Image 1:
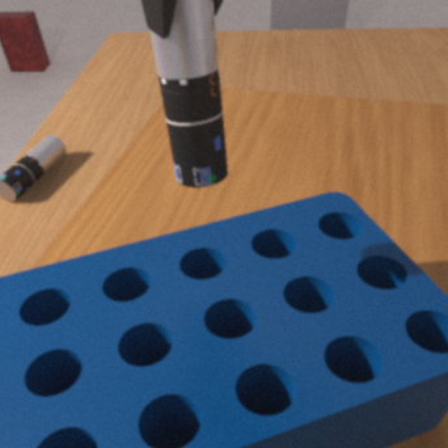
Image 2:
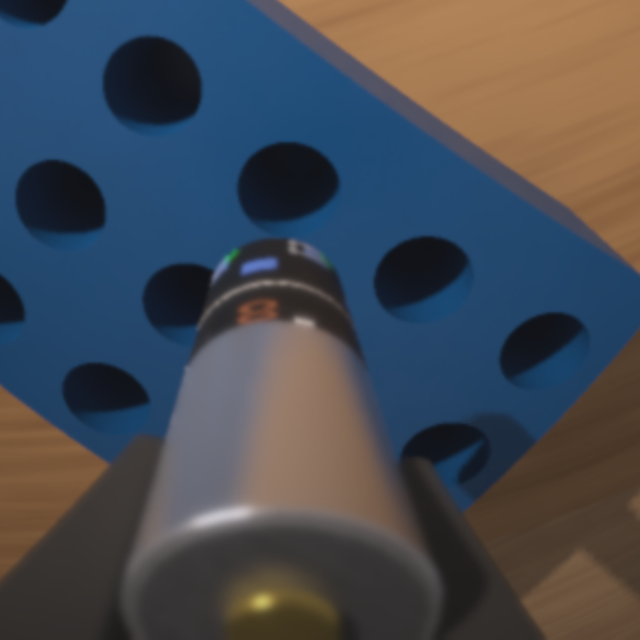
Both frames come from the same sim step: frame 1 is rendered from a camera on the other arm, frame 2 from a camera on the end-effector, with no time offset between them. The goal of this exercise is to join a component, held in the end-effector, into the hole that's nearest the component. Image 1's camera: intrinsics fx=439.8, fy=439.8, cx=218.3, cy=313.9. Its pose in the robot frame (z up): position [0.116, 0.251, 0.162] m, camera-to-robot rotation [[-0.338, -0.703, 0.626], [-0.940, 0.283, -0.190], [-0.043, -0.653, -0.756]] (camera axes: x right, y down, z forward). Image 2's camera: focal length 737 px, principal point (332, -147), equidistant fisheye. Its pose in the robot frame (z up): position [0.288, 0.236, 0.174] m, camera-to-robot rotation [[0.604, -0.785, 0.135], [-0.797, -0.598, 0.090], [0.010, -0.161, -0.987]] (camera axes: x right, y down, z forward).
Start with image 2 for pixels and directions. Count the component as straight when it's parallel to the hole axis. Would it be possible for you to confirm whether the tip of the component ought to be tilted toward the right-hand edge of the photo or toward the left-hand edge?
It ought to be tilted toward the right-hand edge.

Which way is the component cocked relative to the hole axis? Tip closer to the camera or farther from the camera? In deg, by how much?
Farther, 7 deg

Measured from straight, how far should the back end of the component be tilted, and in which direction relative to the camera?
7°, away from the camera

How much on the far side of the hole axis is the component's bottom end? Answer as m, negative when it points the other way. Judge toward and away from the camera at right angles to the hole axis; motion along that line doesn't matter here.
+0.003
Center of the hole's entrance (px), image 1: (202, 263)
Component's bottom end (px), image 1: (202, 176)
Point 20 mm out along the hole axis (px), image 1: (198, 225)
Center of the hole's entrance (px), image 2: (288, 190)
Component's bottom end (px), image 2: (276, 298)
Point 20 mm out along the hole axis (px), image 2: (283, 224)
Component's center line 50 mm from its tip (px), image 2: (279, 496)
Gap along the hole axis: 0.042 m
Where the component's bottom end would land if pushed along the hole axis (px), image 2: (290, 207)
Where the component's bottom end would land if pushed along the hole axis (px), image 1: (209, 265)
